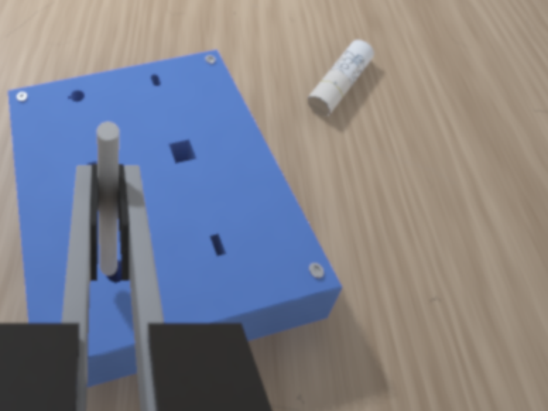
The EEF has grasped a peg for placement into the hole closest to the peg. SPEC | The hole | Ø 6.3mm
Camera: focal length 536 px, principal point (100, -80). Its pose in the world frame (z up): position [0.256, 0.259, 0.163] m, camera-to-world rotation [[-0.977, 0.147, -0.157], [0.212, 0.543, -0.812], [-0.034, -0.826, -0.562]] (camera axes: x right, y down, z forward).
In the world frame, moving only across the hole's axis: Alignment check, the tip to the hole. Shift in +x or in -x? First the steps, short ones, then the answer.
Move right ≈ 2.2 mm, along [-0.98, 0.18, 0.00]
Move away from the camera ≈ 1.6 mm, along [-0.18, -0.98, 0.00]
x: 2.2 × -0.98 + 1.6 × -0.18 = -2.4 mm
Answer: -x

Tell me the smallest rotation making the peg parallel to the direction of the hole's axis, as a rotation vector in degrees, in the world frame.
[0, 1, 0]

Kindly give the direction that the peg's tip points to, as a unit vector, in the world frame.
[0.03, 0.00, -1.00]

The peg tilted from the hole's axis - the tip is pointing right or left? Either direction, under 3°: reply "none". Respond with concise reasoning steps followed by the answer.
Tip at (108, 266)
50 mm back along its center line: (108, 169)
If it were straight, that would be at (102, 170)
The difference has a component of 5.2 px right
At about 4.13 px/mm, that's 5.2 / 4.13 = 1.3 mm
Its upper end leans asin(1.3 / 50) = 1° that way, so its tip points left
Answer: none

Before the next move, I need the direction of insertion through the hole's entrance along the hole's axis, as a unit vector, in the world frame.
[0.00, 0.00, -1.00]

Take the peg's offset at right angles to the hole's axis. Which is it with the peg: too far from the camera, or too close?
Too close to the camera, 1.6 mm.

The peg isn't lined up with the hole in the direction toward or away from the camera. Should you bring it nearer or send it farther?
Farther

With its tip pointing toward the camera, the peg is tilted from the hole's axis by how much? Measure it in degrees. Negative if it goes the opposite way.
0

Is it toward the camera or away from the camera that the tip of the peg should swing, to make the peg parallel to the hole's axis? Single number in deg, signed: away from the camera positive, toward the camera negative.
0

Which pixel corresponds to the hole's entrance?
(115, 271)

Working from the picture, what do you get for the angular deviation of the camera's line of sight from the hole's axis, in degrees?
23°

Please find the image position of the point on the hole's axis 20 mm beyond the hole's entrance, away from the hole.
(114, 238)

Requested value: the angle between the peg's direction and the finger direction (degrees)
56°

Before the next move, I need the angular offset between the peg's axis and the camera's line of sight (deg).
23°

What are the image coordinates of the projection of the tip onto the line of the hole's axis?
(115, 260)

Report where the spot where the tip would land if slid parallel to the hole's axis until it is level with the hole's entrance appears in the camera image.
(108, 277)
